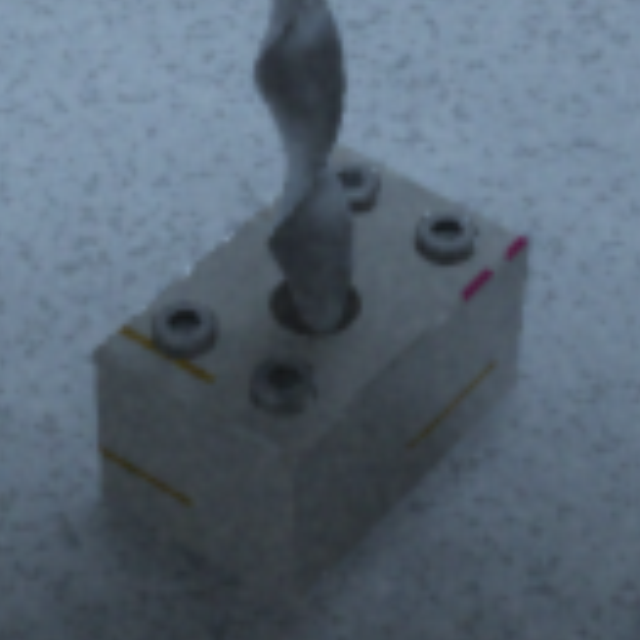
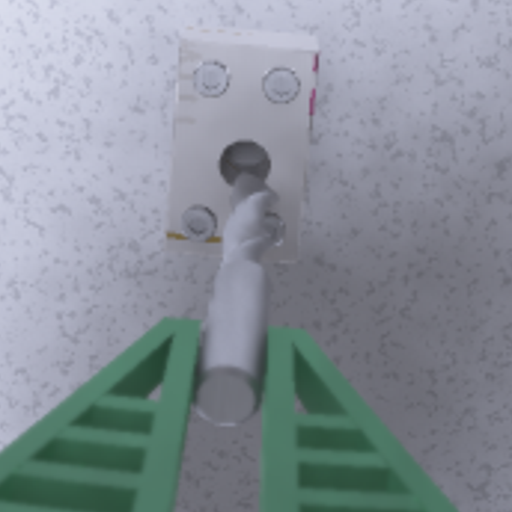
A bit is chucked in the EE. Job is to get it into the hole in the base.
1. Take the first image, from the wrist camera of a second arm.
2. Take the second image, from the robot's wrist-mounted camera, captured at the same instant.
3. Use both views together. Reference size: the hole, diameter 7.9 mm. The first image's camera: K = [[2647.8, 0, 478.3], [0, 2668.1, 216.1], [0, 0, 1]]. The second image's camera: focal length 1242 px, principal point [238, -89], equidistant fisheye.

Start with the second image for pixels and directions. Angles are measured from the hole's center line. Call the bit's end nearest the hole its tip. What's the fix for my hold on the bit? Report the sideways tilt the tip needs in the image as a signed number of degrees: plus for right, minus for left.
-1.8°

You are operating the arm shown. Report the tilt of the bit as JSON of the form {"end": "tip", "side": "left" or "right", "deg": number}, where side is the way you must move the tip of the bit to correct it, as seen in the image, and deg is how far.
{"end": "tip", "side": "left", "deg": 1.8}

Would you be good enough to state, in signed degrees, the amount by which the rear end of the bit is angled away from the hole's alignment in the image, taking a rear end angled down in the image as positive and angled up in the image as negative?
+4.2°

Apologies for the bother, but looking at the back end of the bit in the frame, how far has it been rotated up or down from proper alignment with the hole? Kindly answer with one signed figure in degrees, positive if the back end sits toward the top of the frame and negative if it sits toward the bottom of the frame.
-4.2°

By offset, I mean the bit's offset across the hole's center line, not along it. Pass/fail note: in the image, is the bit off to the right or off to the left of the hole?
Off to the right

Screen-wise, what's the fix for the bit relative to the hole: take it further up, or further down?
Take it further up on the screen.

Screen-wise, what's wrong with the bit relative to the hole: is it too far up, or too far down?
It's too far down on the screen.

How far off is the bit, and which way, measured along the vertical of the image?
3.0 mm toward the bottom
